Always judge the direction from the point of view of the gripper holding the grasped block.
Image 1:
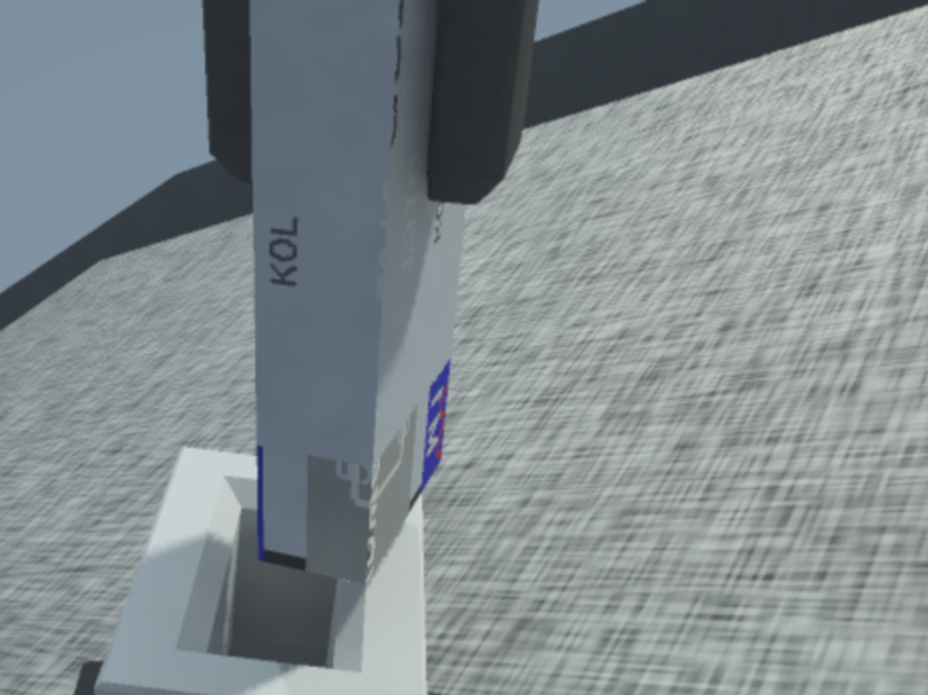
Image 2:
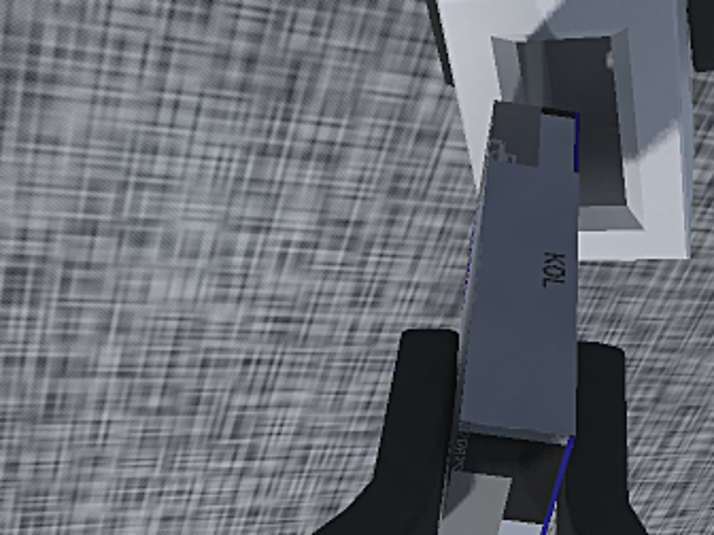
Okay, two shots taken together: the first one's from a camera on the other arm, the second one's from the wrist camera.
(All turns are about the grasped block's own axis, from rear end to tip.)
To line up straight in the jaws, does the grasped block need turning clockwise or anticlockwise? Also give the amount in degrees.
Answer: Anticlockwise, 5.1°

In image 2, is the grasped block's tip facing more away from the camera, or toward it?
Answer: Away
